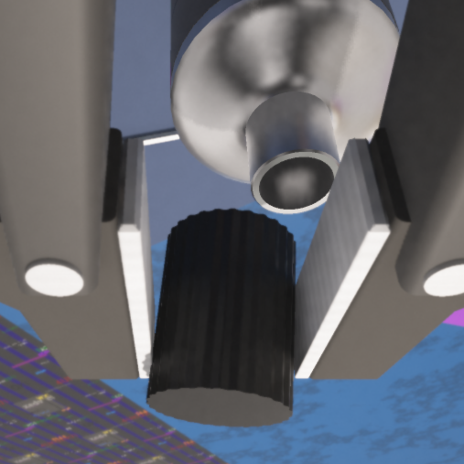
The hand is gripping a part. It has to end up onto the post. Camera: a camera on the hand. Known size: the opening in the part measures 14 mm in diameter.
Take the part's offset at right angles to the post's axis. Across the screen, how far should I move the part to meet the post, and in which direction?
10 mm to the right
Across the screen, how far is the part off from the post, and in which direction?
10 mm to the left
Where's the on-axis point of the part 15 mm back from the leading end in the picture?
(223, 346)
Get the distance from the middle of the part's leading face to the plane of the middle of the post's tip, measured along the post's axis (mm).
10
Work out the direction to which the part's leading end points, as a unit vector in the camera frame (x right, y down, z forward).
[0.11, -0.91, 0.39]
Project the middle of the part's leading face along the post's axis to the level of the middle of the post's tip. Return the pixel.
(227, 195)
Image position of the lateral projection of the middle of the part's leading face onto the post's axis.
(303, 237)
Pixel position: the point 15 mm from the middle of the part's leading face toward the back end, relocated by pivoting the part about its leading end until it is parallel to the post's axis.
(236, 342)
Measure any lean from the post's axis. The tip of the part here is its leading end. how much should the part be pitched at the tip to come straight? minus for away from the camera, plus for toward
-4°
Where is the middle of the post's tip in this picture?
(296, 184)
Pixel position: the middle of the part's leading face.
(230, 246)
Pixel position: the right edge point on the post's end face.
(342, 178)
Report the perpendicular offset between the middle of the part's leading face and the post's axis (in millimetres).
10
